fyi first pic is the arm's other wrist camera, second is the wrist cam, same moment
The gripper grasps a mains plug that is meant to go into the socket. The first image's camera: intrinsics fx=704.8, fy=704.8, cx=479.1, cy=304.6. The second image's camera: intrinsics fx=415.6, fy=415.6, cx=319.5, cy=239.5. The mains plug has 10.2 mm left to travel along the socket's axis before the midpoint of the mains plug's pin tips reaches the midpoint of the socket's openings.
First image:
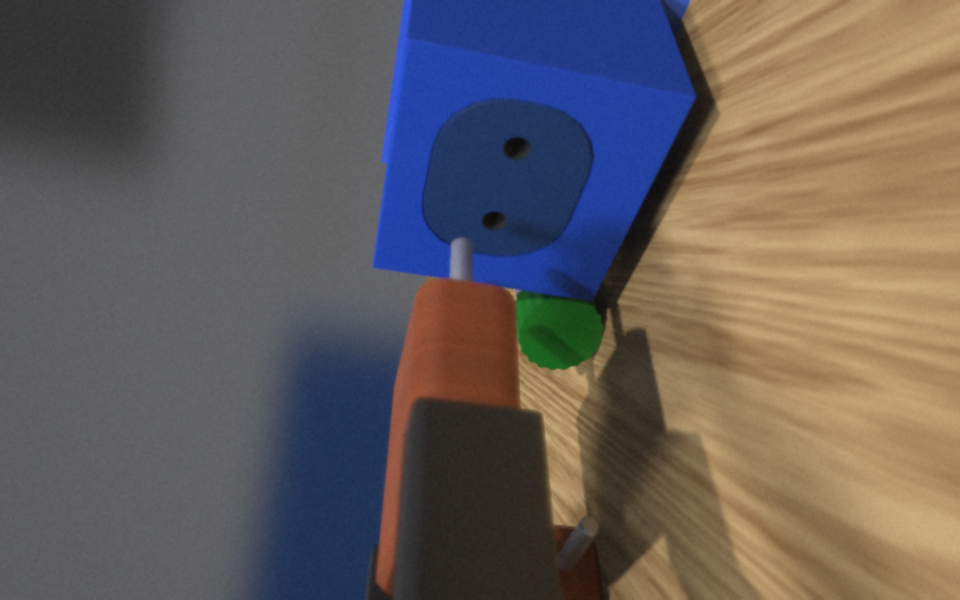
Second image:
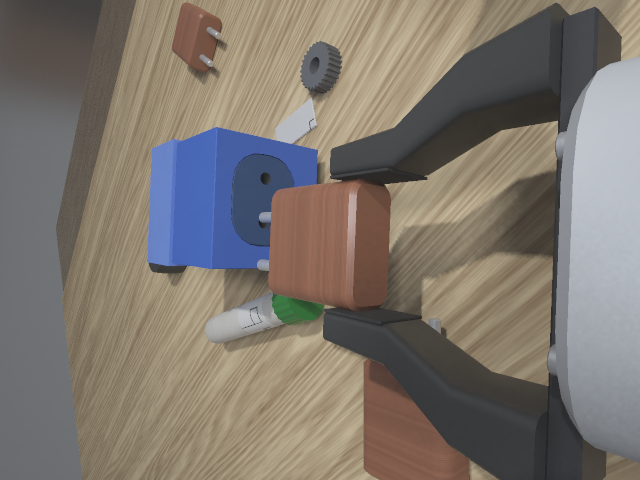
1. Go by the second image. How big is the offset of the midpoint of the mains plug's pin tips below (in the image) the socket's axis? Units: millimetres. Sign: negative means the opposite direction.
+16.9
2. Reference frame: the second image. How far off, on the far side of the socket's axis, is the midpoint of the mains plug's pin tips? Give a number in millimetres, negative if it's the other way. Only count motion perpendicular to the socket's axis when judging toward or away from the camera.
-8.6
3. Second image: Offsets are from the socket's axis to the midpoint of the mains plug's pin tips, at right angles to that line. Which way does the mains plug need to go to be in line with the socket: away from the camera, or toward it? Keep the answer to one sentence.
It needs to go away from the camera.
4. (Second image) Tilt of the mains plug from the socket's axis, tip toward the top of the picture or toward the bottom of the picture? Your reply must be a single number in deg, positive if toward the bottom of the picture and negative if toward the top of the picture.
+0.1
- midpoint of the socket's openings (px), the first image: (504, 186)
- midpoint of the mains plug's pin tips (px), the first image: (453, 276)
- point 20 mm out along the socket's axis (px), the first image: (507, 255)
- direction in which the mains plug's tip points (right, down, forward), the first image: [0.00, -0.75, 0.67]
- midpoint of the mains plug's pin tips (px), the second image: (261, 241)
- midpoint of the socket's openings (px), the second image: (264, 200)
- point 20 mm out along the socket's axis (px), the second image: (292, 197)
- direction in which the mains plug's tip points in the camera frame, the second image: [-0.65, -0.02, 0.76]
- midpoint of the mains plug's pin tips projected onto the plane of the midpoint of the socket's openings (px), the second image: (248, 240)
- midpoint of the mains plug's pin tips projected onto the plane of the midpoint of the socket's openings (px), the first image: (454, 243)
